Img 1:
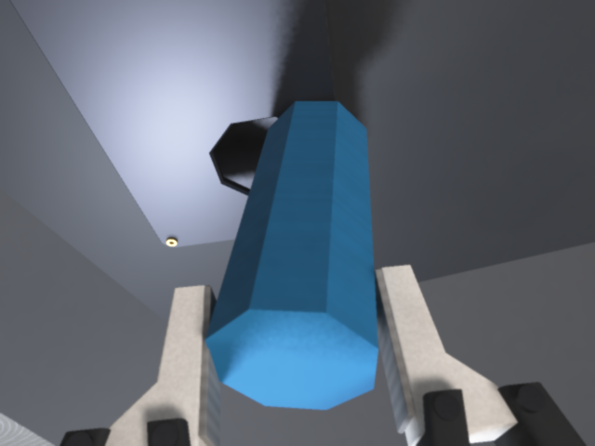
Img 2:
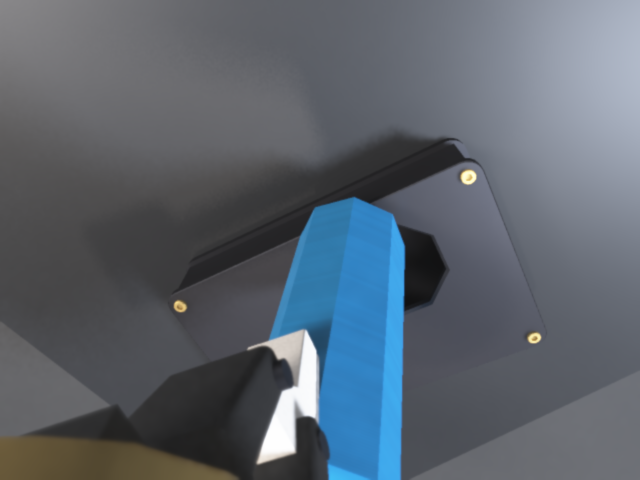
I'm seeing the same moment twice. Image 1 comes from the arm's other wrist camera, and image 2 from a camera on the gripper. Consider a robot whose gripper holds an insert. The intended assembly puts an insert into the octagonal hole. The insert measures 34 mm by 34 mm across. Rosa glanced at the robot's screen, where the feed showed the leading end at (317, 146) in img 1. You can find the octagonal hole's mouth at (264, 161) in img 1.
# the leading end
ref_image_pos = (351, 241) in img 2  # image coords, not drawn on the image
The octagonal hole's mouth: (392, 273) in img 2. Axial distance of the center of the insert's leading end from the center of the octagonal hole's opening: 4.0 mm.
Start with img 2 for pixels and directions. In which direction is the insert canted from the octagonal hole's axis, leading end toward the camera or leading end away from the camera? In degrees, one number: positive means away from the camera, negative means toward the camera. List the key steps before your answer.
Leading end at (351, 241)
50 mm back along its center line: (333, 353)
If it were straight, that would be at (355, 329)
The difference has a component of 24.6 px away from the camera
At about 3.03 px/mm, that's 24.6 / 3.03 = 8.1 mm
Its rear end leans asin(8.1 / 50) = 9° that way, so its leading end points toward the camera
Final answer: -9

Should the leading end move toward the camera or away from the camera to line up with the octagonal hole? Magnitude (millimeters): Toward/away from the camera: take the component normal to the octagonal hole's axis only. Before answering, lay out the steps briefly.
Img 2: leading end at (351, 241), octagonal hole at (392, 273)
Img 1: leading end at (317, 146), octagonal hole at (264, 161)
Let g be the gap along the axis, d the offset away from img 2's camera, and s the offset to the right in img 2
s ≈ -13.1 mm
In img 2 it looks -13.4 mm out along the axis: 0.52 g + 0.85 d + 0.06 s = -13.4
In img 1 it looks -5.7 mm out along the axis: 0.66 g - 0.09 d + 0.75 s = -5.7
Solving: g = 3.9 mm, d = -17.2 mm
Final answer: Away, 17.2 mm

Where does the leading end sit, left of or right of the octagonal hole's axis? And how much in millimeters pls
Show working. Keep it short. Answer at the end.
Leading end at (351, 241), octagonal hole at (392, 273)
Gap along the axis ≈ 4.0 mm
Pushed straight in, it lands at (351, 236)
Its miss has a component of 36.1 px left
Scale that way ≈ 2.76 px/mm
Offset = 36.1 / 2.76 = 13.1 mm
Final answer: Left, 13.1 mm

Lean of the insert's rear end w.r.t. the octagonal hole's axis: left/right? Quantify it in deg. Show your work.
Leading end at (351, 241)
50 mm back along its center line: (333, 353)
If it were straight, that would be at (355, 329)
The difference has a component of 26.3 px left
At about 3.77 px/mm, that's 26.3 / 3.77 = 7.0 mm
Its rear end leans asin(7.0 / 50) = 8° that way, so its leading end points right
Final answer: Left, 8 degrees
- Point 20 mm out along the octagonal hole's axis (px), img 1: (264, 199)
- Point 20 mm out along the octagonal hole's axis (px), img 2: (398, 304)
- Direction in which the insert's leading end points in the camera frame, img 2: [0.15, -0.60, 0.78]
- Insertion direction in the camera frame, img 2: [0.04, -0.45, 0.89]
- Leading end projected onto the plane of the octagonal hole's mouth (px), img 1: (316, 139)

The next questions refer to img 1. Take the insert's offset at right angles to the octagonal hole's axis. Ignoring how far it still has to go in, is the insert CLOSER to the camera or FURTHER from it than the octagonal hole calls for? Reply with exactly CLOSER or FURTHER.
CLOSER

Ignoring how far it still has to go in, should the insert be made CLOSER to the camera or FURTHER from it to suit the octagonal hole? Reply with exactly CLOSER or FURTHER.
FURTHER
